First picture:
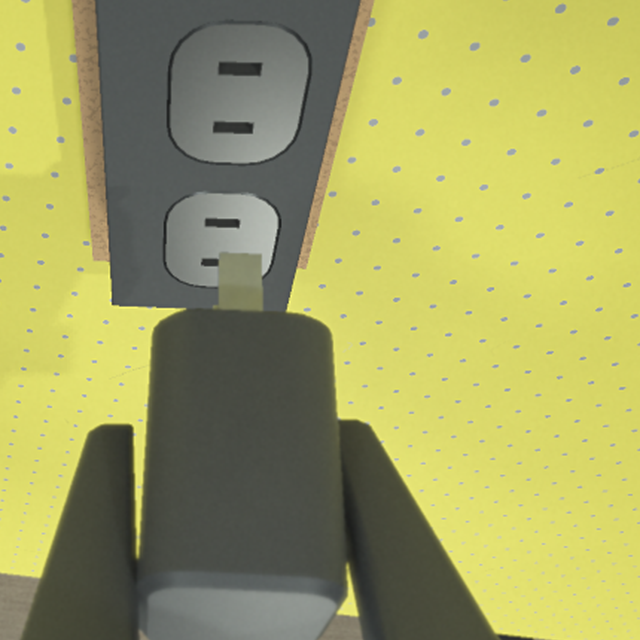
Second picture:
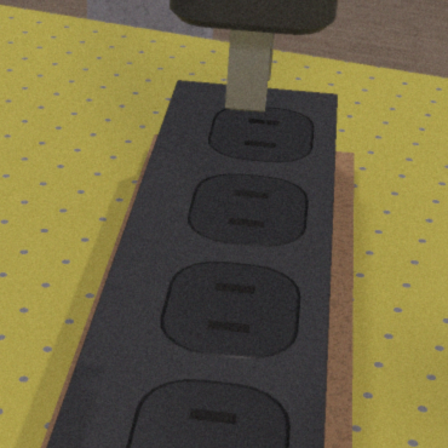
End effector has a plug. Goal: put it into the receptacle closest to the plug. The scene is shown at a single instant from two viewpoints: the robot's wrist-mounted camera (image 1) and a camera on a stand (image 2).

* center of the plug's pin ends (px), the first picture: [236, 281]
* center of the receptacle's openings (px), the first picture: [236, 99]
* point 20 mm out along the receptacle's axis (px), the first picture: [236, 181]
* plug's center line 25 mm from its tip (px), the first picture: [235, 420]
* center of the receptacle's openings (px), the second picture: [231, 306]
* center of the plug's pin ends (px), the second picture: [248, 93]
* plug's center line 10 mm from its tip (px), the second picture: [253, 35]
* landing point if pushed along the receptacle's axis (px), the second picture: [231, 305]
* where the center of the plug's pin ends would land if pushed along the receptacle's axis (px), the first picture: [236, 96]
